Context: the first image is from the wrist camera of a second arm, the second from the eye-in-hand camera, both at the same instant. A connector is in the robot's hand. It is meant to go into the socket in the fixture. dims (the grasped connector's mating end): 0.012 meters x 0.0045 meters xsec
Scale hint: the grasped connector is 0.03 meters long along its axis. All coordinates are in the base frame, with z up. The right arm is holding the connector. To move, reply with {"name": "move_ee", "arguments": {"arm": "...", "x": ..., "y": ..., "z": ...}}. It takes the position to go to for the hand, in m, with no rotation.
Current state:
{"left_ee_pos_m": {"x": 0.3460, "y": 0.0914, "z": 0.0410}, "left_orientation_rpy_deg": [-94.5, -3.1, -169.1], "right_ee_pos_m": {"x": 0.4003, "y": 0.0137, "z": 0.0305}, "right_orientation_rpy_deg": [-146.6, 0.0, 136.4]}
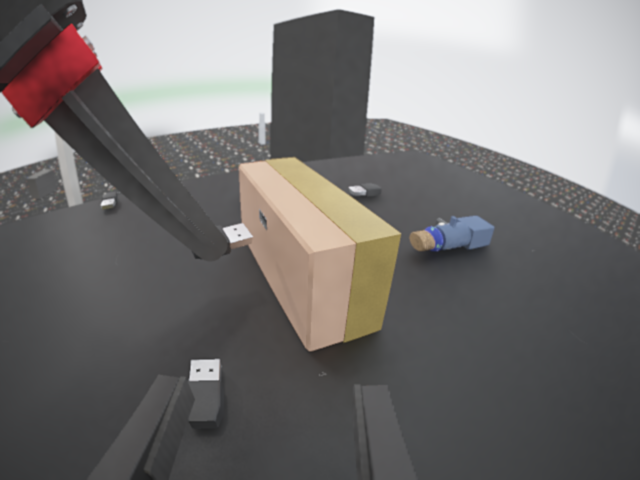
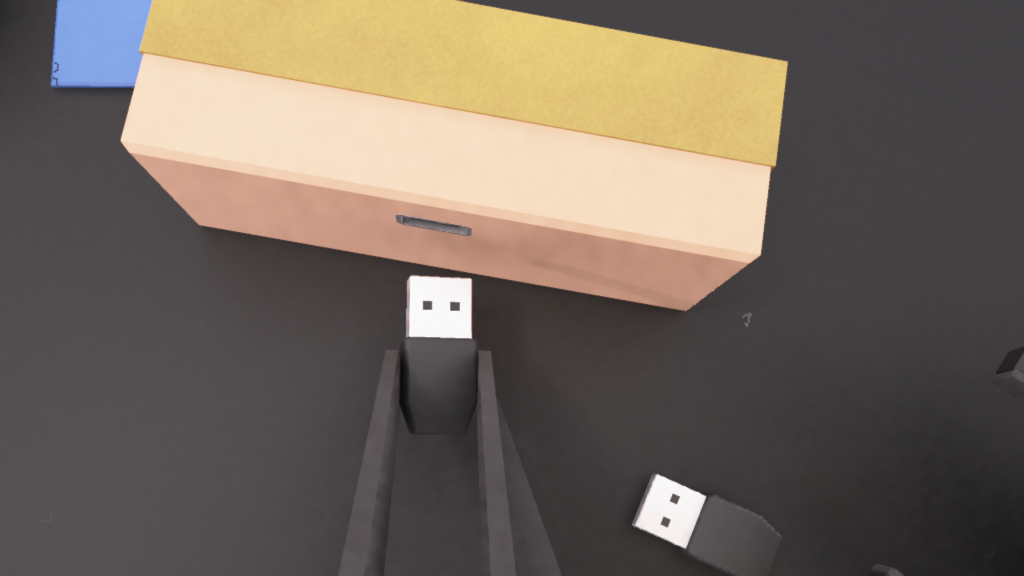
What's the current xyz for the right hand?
{"x": 0.4003, "y": 0.0137, "z": 0.0305}
